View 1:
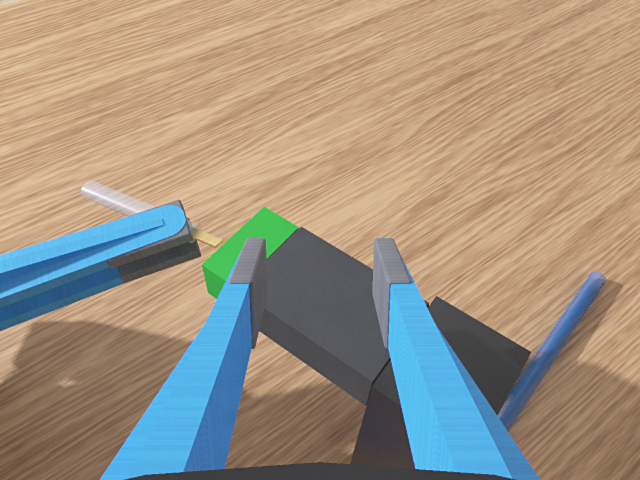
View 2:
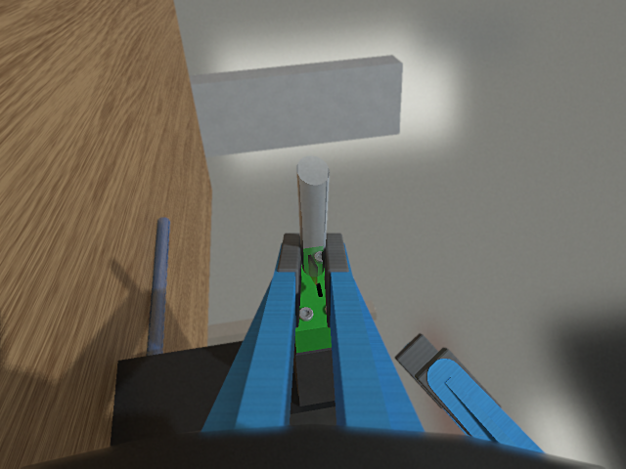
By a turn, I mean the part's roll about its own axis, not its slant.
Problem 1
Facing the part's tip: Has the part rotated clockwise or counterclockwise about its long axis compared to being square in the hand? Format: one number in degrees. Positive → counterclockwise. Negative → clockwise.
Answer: -27.1
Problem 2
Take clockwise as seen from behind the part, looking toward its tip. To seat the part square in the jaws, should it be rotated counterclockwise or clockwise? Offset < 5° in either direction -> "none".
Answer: Clockwise
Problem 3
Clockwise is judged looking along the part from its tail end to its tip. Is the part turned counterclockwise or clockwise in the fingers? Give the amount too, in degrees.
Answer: Counterclockwise, 27.1°
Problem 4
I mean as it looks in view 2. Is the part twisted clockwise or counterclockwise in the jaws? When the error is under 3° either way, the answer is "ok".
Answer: Counterclockwise
